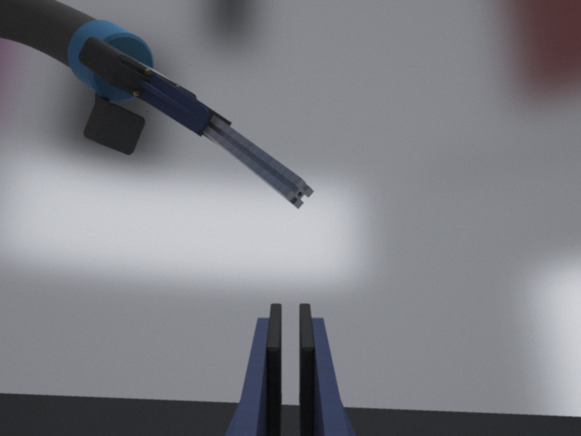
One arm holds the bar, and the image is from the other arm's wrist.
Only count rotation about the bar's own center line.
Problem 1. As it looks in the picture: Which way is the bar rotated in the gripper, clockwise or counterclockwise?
Clockwise
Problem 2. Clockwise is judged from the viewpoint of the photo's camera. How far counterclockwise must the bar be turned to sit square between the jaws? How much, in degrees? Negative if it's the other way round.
13.7
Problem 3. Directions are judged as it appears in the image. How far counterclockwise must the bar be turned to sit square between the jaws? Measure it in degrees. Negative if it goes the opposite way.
13.7
